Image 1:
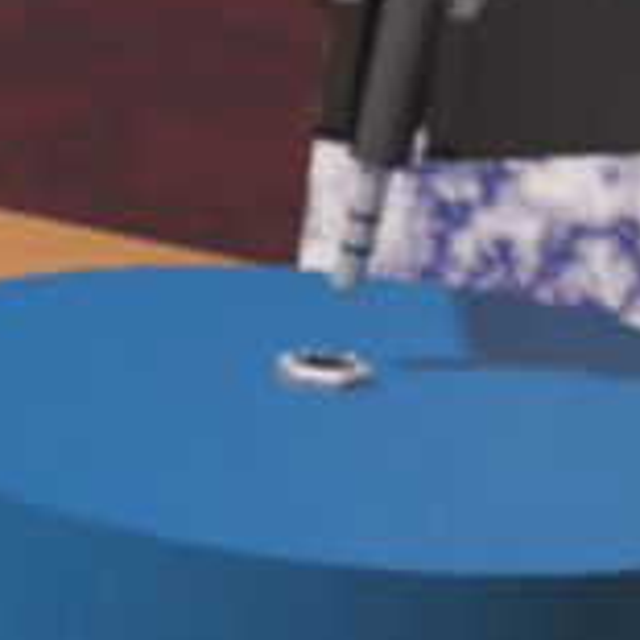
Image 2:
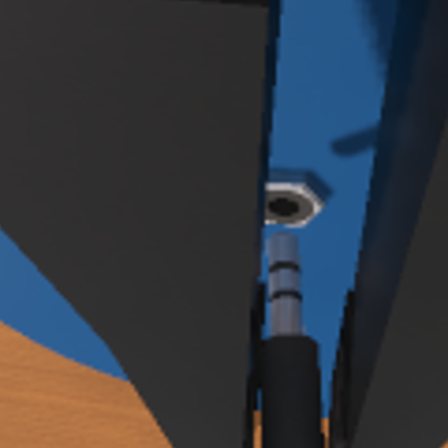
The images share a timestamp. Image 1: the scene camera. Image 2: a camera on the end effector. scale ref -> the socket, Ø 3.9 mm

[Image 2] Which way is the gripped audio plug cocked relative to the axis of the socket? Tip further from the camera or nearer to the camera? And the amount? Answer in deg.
Further, 0.7°

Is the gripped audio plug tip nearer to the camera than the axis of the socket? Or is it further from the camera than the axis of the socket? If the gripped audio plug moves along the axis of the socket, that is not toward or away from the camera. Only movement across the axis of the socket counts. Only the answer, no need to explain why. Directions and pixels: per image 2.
Nearer

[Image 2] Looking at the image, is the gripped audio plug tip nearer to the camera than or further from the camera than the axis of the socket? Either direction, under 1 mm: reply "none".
Nearer

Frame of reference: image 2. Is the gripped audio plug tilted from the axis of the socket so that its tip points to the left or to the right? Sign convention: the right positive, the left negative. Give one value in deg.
-6.6
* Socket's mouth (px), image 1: (324, 362)
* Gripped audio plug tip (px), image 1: (346, 289)
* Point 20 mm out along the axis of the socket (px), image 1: (349, 172)
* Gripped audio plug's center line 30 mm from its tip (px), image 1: (417, 8)
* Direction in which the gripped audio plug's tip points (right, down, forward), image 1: [-0.17, 0.87, 0.46]
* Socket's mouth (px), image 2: (283, 207)
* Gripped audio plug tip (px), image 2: (282, 236)
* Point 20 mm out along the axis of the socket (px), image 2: (269, 360)
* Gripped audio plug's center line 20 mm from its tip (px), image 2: (290, 398)
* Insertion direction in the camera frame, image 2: [0.08, -0.90, 0.43]
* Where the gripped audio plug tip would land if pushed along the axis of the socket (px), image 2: (287, 186)
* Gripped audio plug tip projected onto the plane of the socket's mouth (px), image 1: (337, 352)

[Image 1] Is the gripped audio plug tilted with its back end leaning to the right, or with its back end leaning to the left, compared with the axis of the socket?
Right

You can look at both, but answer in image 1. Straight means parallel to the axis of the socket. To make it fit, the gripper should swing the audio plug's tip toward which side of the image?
Right
